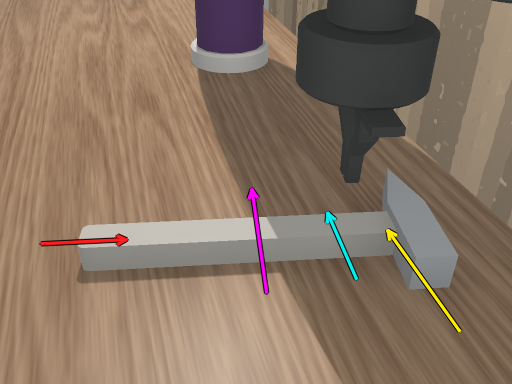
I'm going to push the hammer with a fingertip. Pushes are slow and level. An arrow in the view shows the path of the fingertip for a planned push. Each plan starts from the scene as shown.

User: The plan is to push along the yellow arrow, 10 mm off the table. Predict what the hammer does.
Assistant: It slides along with almost no turn.

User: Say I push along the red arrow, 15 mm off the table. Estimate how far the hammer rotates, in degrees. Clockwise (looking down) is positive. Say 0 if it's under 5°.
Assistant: 0

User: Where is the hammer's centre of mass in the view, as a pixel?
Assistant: (390, 232)
